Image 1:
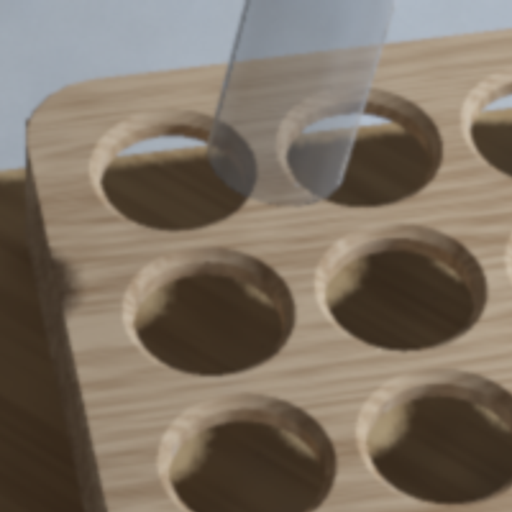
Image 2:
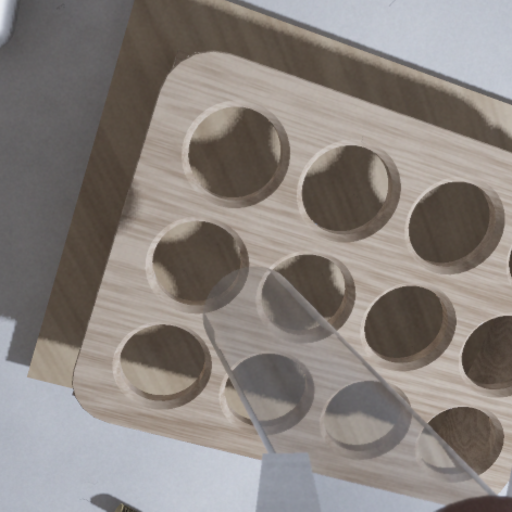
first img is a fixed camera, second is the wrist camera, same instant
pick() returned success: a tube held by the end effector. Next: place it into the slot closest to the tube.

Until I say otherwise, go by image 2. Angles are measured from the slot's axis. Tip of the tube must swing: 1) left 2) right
2
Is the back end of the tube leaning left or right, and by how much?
Right, 10°
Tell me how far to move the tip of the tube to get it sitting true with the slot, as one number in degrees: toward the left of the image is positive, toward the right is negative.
-10°
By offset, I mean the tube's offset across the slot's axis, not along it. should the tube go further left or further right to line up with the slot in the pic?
further left
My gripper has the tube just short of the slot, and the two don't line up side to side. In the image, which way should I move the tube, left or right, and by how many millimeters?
Left, 11.8 mm
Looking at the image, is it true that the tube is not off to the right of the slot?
No
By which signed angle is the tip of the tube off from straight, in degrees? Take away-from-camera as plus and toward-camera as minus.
-2°
